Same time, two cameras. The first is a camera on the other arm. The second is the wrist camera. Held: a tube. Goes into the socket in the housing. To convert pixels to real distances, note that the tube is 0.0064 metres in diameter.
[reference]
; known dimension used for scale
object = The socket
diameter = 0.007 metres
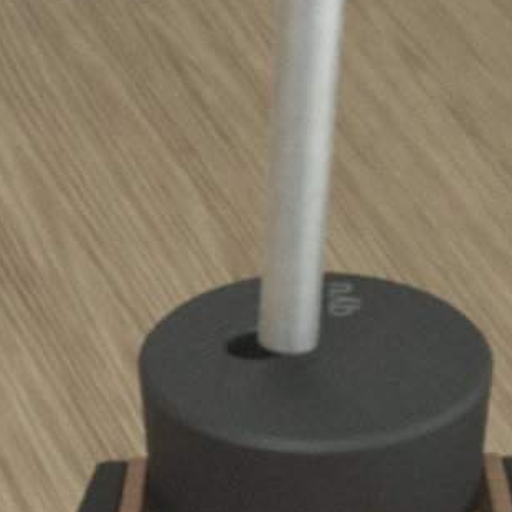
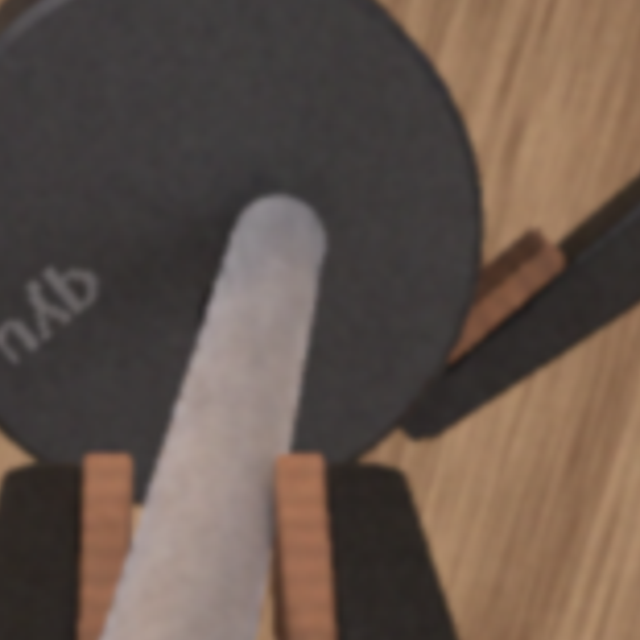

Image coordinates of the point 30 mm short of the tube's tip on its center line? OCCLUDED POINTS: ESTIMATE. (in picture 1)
(307, 44)
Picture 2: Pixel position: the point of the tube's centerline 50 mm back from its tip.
(232, 425)
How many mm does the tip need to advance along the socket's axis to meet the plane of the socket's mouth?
3 mm
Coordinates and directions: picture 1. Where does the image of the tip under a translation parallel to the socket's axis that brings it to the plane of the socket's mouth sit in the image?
(288, 366)
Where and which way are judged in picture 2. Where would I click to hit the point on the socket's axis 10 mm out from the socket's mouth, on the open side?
(260, 353)
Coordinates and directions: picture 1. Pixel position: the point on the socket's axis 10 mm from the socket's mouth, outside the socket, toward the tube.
(252, 260)
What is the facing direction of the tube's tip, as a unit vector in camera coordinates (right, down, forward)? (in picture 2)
[0.14, -0.35, 0.93]
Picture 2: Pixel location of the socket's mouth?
(251, 321)
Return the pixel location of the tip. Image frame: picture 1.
(287, 340)
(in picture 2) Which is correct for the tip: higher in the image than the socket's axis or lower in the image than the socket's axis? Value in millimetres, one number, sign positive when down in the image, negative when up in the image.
-6
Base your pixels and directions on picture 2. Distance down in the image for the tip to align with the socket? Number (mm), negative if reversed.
+6
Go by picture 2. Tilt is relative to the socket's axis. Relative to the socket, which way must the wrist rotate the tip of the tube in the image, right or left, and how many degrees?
Left, 6.6 degrees
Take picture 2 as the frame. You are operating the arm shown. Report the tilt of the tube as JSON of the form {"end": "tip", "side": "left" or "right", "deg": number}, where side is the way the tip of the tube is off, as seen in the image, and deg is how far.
{"end": "tip", "side": "right", "deg": 6.6}
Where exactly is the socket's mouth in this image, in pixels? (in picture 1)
(255, 342)
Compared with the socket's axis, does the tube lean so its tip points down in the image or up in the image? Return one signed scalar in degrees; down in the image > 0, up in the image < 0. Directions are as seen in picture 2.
-0.4
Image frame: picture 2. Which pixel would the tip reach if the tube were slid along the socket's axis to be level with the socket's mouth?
(275, 233)
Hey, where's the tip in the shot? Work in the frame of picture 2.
(278, 241)
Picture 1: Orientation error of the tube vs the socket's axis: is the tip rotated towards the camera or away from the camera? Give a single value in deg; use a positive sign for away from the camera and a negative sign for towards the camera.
-5.1
